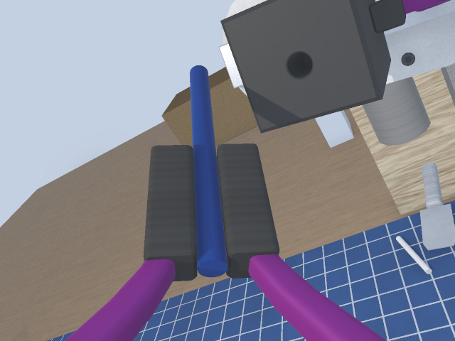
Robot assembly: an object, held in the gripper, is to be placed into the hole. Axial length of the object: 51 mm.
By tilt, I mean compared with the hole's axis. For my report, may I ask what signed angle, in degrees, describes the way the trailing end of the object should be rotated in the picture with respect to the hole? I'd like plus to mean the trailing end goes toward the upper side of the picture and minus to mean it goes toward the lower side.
+30°
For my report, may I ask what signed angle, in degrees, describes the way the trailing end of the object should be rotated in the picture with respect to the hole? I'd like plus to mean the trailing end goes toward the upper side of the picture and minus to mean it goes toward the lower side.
+30°
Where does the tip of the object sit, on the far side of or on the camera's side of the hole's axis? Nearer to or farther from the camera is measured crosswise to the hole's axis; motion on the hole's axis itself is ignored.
far side
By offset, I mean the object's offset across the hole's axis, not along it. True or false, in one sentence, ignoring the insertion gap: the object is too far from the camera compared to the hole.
True, it is too far from the camera.
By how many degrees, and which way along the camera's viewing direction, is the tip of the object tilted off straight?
14° away from the camera
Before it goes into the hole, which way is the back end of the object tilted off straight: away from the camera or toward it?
The back end is tilted 14° toward the camera.
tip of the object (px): (198, 73)
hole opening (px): (299, 65)
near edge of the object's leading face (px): (206, 68)
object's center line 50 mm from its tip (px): (212, 262)
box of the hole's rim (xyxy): [287, 52, 312, 78]
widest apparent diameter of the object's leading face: 19 px
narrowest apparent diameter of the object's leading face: 16 px
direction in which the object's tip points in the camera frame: [-0.09, -0.68, 0.72]
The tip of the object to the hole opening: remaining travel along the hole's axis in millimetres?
Can't tell exactly from nearly end-on: about 0 to 9 mm. A look from the side would help.
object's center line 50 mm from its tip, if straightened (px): (26, 144)
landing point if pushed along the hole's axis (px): (201, 72)
